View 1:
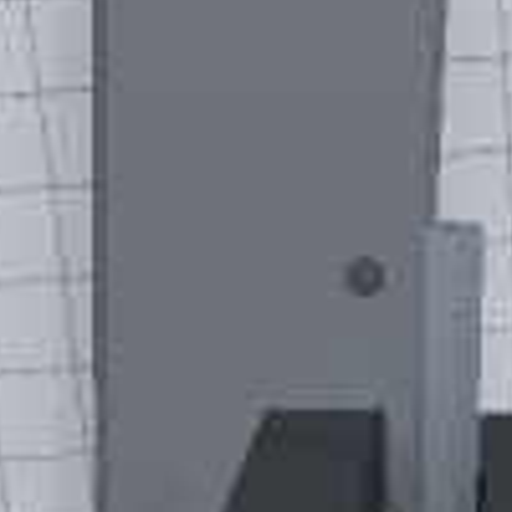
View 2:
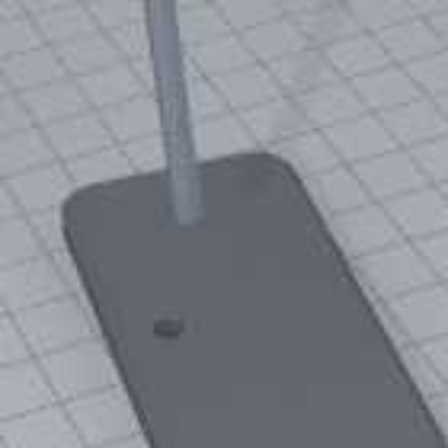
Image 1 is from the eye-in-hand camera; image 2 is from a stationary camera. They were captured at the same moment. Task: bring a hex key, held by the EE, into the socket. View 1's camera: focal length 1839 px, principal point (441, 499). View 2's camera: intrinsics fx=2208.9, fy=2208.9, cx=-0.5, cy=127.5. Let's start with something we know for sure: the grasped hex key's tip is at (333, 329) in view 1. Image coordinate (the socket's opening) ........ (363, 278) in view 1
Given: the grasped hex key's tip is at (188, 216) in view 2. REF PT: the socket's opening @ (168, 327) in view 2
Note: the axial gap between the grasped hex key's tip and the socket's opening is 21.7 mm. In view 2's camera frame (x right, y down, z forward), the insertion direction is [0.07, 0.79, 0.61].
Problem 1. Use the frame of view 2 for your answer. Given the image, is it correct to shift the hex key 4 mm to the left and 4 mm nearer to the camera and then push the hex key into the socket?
No. Tilt the hex key's back end 5° to the right, pivoting on its tip. Twist it 2° clockwise, as seen from its back end. Then make that move, and push it straight in.
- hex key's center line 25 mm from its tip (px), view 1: (359, 384)
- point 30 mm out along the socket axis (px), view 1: (376, 323)
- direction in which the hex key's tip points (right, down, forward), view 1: [-0.17, -0.33, 0.93]
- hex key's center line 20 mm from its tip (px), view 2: (175, 120)
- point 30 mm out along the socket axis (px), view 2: (165, 192)
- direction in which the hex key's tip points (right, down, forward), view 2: [0.16, 0.79, 0.59]
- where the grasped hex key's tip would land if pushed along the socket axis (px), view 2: (190, 312)
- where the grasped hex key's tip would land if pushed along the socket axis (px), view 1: (327, 295)
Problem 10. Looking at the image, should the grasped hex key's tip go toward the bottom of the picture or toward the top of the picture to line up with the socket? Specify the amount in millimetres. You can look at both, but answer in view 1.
2 mm up
